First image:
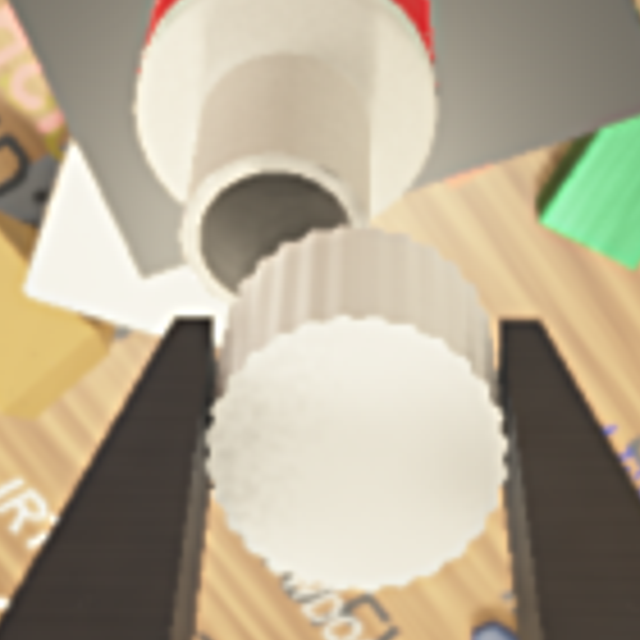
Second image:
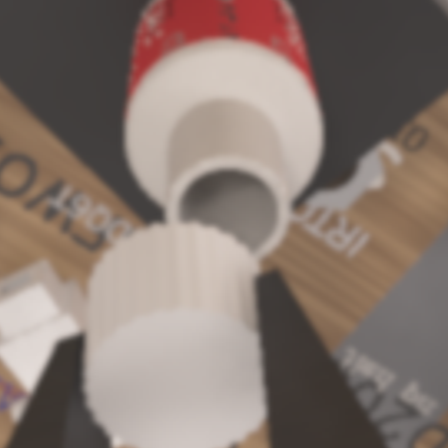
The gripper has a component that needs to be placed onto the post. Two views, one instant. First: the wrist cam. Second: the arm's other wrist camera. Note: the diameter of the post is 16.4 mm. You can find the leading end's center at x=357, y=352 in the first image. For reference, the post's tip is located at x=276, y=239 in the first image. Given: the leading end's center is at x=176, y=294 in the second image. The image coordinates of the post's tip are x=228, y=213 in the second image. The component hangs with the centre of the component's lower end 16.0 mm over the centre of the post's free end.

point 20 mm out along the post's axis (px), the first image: x=265, y=380
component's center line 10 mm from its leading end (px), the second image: x=180, y=351
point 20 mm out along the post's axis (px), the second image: x=232, y=296
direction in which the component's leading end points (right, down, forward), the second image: [-0.03, -0.42, 0.91]
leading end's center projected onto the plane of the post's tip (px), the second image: x=177, y=228
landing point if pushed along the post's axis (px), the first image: x=357, y=242

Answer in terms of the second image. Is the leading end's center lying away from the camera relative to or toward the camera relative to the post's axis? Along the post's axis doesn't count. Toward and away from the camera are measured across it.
away

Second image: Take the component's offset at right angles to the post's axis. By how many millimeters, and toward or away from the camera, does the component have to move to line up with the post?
2.2 mm toward the camera.

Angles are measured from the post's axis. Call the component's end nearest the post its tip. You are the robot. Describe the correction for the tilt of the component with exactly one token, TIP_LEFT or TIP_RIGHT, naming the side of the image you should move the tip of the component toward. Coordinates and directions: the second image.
TIP_RIGHT

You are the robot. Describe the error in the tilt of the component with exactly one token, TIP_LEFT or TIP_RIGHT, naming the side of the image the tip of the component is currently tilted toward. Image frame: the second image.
TIP_LEFT

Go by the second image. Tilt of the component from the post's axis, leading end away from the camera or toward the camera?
toward

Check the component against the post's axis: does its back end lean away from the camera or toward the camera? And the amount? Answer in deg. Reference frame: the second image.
away, 7°
